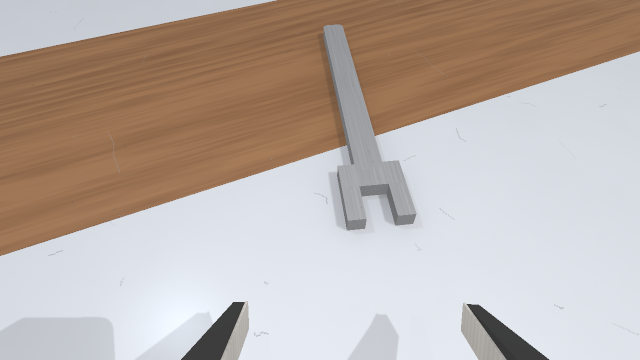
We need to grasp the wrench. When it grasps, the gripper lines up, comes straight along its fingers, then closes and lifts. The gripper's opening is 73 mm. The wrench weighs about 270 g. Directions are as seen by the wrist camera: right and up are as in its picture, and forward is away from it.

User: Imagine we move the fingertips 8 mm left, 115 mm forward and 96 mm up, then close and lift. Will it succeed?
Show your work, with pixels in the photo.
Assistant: Open fingertips: (270, 105) and (381, 105)
Their height above the table: 11 mm
Way in: clear.
The fingers overlap it by 4 mm from their tips.
Width at the pads: 16 mm
Once gripped, the pads press on it head-on.
Weight: about 270 g
Center of mass: (353, 111)
The pads can hold that.
Answer: Yes.
